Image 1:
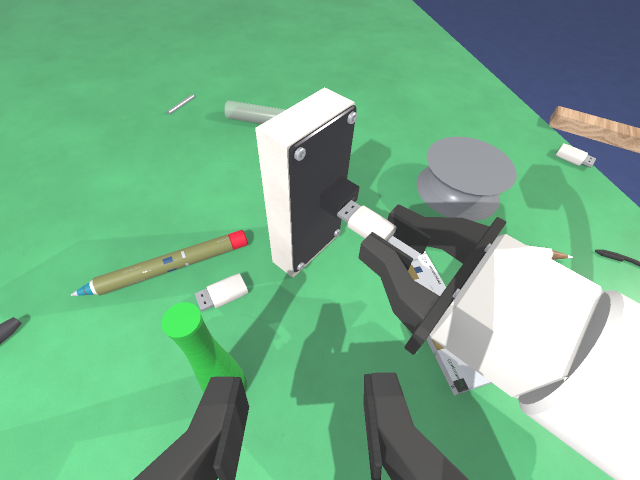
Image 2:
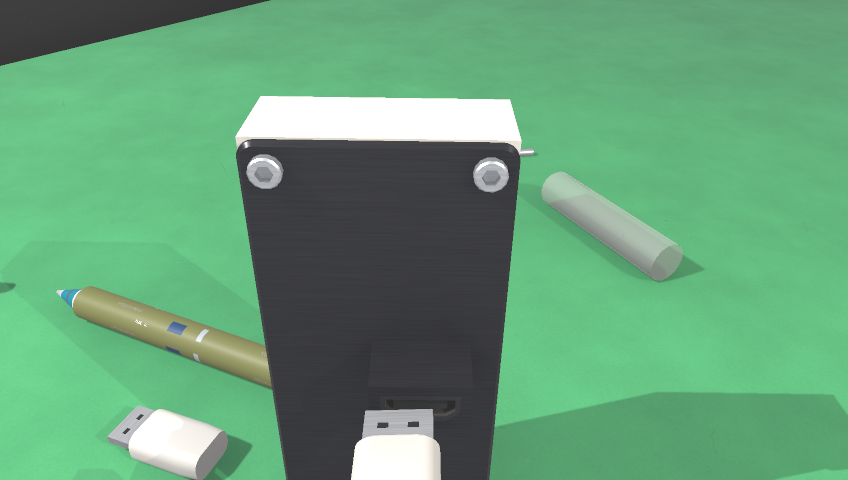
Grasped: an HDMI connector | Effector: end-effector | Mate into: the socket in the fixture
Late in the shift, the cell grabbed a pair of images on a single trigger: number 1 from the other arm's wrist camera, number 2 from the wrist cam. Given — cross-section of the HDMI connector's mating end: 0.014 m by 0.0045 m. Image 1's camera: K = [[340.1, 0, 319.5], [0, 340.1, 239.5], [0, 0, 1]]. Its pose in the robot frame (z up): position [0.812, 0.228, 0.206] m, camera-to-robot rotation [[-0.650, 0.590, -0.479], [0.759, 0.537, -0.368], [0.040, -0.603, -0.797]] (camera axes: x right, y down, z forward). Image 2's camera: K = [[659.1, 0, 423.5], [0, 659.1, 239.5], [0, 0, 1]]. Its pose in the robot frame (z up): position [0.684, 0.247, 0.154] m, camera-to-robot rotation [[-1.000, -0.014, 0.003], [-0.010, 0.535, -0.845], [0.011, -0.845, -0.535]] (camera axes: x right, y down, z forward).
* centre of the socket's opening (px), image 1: (348, 202)
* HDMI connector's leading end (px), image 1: (343, 208)
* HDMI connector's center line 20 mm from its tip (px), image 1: (370, 225)
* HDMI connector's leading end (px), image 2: (399, 416)
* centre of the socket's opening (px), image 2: (420, 408)
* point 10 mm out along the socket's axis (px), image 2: (419, 447)
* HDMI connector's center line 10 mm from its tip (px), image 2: (397, 455)
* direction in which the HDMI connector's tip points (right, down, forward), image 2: [0.01, -0.54, 0.84]
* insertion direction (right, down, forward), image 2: [0.01, -0.54, 0.84]
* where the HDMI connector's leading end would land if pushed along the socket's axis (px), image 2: (399, 415)
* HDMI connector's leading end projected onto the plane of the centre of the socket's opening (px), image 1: (343, 208)

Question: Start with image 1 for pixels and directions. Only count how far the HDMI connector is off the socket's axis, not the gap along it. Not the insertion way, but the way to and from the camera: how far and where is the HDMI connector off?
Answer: 0.9 mm too close to the camera

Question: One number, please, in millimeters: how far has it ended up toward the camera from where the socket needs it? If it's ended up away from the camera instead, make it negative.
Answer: +0.9 mm

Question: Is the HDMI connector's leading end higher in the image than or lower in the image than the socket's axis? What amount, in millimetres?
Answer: 4.7 mm lower

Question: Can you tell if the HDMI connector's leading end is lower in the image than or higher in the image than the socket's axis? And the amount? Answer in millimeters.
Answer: 4.7 mm lower

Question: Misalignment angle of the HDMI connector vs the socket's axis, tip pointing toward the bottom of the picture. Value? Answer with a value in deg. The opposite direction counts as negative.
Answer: 0.0

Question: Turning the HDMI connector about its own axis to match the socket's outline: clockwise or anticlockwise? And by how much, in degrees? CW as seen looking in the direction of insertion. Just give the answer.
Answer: 3.7° clockwise

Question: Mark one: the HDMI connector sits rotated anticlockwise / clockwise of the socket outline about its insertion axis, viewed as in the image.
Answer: anticlockwise
